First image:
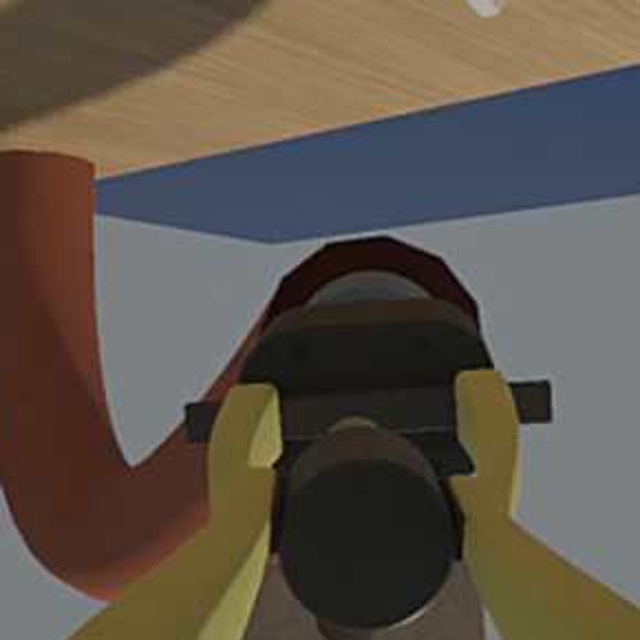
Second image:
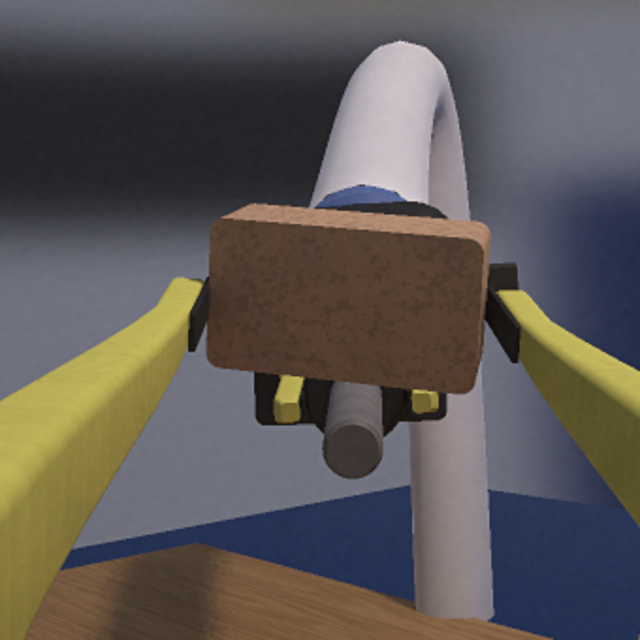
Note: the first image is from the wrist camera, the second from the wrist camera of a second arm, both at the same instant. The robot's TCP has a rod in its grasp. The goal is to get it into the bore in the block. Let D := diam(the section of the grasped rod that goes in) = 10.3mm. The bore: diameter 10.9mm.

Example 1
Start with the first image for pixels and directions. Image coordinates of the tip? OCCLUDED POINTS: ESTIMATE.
(355,449)
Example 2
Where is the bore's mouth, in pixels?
(349,615)
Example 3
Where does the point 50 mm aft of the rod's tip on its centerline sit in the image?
(366,544)
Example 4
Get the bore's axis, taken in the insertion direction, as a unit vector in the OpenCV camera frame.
[-0.22, -0.13, 0.97]
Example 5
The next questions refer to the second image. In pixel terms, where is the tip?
(352,450)
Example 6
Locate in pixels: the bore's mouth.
(343,289)
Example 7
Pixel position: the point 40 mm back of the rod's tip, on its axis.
(356,385)
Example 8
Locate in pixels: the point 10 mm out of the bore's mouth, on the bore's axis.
(355,276)
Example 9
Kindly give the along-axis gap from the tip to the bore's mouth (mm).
3.1 mm
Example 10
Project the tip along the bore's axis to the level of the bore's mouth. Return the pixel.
(349,457)
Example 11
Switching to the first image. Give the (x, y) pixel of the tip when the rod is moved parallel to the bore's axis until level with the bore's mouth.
(351,444)
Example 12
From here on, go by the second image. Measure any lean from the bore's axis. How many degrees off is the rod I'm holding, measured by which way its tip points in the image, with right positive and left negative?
10°
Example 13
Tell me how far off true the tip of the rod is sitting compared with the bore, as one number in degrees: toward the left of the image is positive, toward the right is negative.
-10°
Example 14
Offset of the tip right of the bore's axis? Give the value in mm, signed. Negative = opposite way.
0.8
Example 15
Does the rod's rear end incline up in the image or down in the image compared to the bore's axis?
Down
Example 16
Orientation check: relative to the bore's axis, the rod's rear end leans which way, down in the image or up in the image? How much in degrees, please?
Down, 3 degrees
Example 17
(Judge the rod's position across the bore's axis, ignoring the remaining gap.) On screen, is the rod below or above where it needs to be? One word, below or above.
below
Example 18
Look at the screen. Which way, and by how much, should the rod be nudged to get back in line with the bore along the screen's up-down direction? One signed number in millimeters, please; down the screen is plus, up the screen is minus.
-28.1 mm
